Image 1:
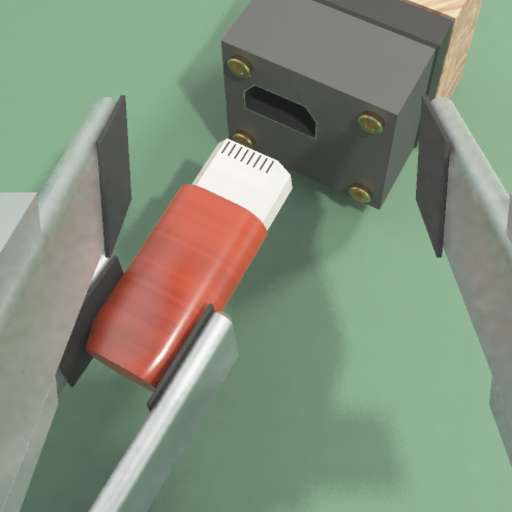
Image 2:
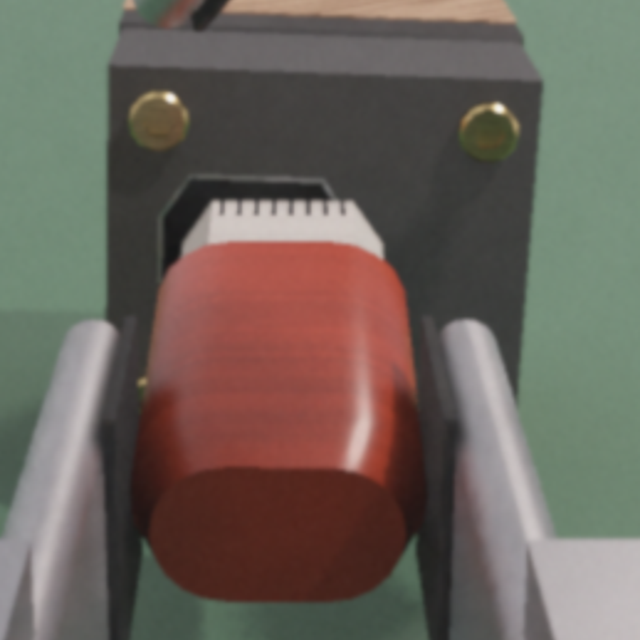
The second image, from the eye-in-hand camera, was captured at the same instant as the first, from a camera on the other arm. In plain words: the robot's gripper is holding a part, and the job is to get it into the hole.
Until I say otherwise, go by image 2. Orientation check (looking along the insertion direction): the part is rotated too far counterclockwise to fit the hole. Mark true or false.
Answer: True

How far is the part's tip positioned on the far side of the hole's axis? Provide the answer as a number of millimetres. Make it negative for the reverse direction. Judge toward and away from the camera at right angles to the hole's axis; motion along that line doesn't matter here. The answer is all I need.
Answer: -2.8

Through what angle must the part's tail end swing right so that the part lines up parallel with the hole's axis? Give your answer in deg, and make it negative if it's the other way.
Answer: 0

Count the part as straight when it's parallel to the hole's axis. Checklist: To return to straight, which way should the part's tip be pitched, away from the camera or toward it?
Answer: The tip should be pitched 6° away from the camera.

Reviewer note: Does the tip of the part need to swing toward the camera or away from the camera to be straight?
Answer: The tip needs to swing 6° away from the camera.

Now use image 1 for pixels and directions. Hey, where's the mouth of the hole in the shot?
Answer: (280,109)

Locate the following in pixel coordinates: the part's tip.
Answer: (254,160)

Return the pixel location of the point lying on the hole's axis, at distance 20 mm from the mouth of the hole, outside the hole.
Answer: (239,170)

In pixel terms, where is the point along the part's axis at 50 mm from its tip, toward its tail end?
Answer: (138,348)

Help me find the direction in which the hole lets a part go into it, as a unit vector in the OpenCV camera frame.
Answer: [0.48, -0.72, 0.50]

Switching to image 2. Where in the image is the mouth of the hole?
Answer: (254,231)

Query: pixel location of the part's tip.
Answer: (282,252)

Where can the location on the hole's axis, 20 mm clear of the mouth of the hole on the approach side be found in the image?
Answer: (252,286)

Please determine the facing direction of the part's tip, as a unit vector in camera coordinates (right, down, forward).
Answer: [0.01, -0.44, 0.90]

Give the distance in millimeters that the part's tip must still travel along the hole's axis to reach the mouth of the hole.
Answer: 17.6 mm

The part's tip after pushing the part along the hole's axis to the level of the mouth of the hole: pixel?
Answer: (282,206)

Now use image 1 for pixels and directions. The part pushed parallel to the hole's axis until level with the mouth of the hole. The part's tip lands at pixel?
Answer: (290,107)

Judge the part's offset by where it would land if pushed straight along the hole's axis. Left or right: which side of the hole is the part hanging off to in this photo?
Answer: right
